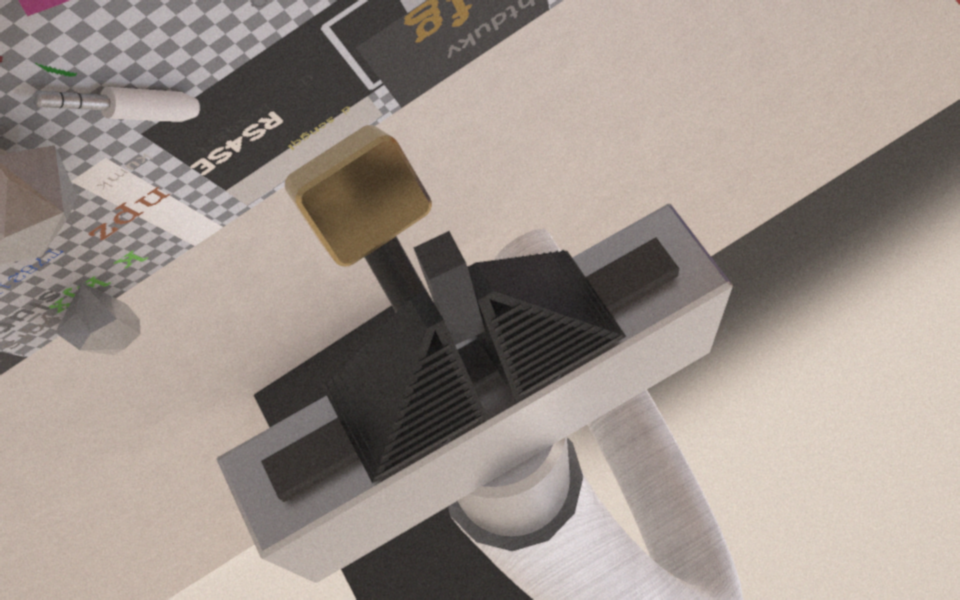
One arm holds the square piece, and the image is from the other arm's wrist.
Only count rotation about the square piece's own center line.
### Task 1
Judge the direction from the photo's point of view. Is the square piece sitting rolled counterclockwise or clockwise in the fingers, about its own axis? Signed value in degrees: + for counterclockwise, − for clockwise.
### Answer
-4

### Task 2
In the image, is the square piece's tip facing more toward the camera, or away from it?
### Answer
Toward

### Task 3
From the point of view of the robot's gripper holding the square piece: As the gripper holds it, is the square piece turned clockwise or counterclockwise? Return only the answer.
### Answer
Counterclockwise

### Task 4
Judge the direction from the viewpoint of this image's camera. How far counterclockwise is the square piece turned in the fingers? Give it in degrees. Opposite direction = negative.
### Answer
-4
